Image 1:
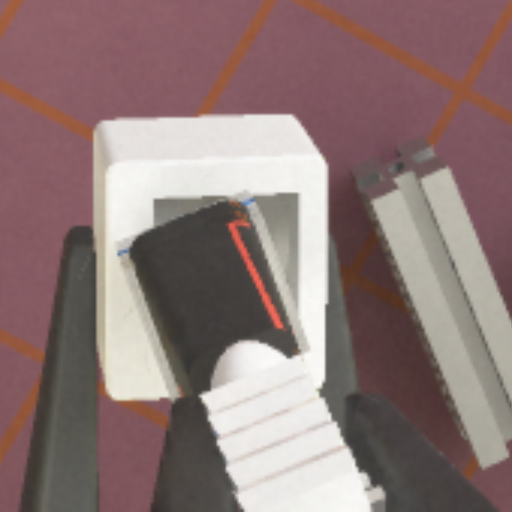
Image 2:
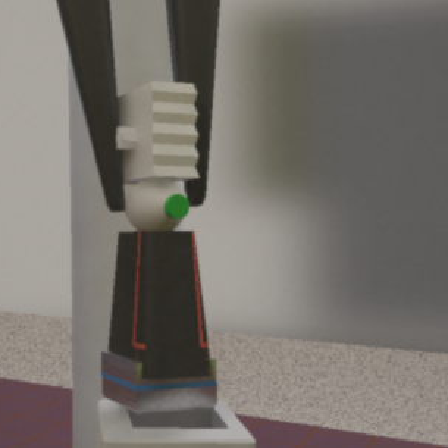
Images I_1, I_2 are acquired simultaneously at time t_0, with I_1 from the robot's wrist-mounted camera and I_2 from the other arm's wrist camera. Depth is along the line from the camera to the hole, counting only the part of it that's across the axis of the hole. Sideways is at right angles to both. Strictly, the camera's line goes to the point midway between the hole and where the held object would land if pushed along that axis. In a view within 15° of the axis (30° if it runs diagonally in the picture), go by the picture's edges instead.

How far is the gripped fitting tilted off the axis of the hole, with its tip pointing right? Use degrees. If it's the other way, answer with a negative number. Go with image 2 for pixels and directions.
0
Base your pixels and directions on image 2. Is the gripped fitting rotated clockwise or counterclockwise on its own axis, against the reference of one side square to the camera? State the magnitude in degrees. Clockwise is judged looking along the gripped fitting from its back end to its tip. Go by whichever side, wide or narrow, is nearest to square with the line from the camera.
counterclockwise, 26°
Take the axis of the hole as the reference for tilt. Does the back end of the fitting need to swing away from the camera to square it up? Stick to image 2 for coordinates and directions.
No
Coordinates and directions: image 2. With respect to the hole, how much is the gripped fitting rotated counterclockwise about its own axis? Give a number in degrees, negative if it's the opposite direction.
20
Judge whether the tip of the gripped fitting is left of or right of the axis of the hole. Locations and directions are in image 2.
left
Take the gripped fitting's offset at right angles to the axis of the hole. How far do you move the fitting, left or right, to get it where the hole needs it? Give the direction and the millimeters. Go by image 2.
3.4 mm right
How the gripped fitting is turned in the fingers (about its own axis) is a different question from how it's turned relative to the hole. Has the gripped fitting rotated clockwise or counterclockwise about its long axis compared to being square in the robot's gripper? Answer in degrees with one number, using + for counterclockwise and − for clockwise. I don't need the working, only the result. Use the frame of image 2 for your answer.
20
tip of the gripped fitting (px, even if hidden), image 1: (204, 278)
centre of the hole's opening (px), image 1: (227, 267)
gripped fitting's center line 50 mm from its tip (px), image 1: (295, 493)
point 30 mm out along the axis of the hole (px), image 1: (278, 389)
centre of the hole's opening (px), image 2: (174, 415)
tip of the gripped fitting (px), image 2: (157, 402)
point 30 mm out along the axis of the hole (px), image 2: (172, 269)
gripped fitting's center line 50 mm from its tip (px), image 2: (154, 162)
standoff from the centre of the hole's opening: 2.7 mm
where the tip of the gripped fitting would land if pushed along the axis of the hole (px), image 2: (157, 415)
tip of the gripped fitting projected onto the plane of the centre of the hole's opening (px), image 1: (200, 268)
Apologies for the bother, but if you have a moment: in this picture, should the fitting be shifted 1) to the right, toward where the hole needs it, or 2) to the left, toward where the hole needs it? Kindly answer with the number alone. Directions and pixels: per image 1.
1
